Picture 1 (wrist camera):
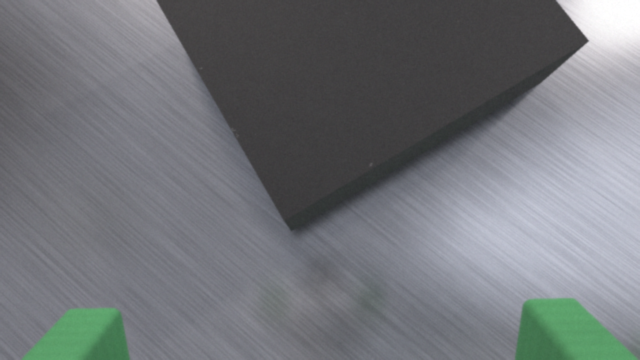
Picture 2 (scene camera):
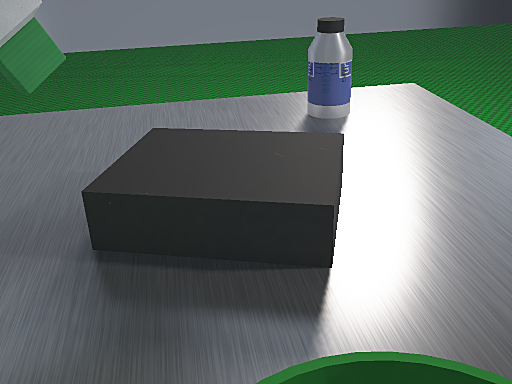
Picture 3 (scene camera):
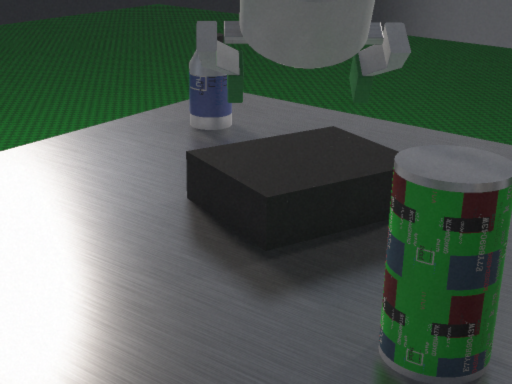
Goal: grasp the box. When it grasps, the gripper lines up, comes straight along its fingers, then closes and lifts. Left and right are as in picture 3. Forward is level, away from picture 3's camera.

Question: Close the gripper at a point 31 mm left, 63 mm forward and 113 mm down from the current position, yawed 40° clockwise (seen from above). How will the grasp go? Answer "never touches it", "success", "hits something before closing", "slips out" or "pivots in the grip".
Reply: slips out
